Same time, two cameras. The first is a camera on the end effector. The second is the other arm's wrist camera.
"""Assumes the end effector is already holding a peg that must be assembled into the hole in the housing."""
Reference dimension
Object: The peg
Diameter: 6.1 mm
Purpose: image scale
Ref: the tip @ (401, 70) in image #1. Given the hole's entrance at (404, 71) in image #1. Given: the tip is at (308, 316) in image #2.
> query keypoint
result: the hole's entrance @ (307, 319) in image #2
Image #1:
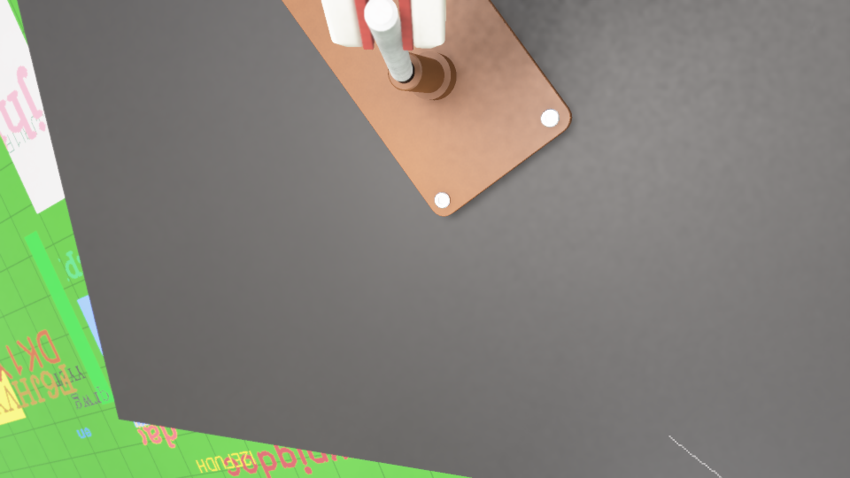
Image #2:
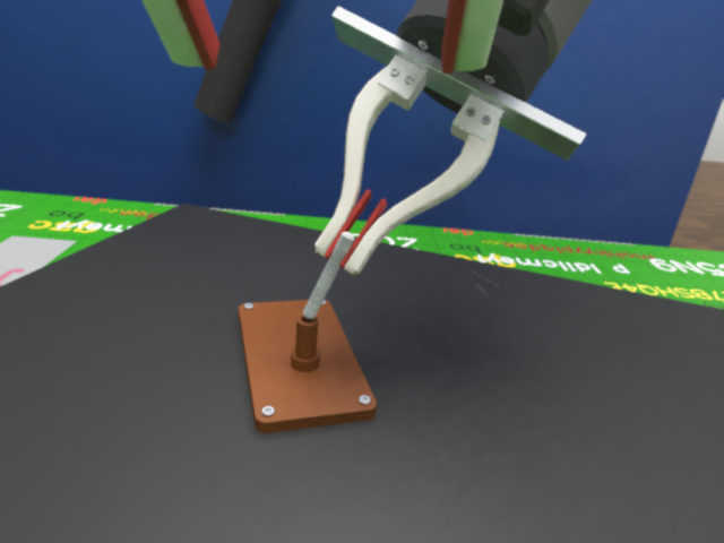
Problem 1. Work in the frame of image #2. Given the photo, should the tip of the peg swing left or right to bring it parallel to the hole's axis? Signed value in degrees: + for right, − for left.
20
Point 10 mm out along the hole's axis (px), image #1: (388, 68)
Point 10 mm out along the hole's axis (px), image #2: (308, 300)
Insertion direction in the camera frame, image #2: [-0.10, 0.91, 0.41]
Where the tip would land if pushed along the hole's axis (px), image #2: (307, 319)
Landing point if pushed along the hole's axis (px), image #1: (404, 71)
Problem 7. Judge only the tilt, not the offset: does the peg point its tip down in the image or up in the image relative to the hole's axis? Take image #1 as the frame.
Down
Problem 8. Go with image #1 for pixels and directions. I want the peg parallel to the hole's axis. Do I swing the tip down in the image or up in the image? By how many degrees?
12° up
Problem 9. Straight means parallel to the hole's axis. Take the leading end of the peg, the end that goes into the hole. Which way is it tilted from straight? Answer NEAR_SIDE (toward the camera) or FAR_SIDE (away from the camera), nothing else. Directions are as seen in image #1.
FAR_SIDE
